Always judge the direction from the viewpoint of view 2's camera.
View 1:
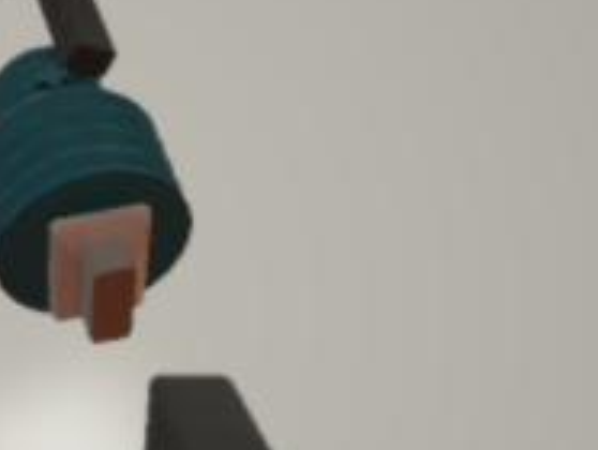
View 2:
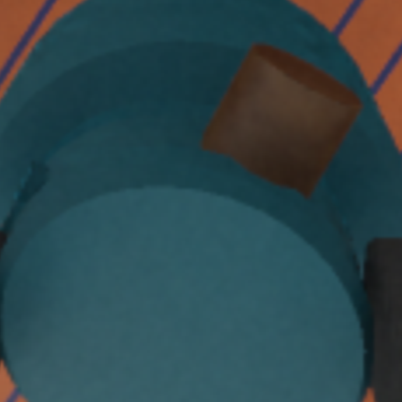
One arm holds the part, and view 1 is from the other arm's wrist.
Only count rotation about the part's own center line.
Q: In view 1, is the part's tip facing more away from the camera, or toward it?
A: Toward
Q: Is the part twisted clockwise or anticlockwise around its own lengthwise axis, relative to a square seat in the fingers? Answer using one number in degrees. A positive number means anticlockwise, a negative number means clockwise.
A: -27
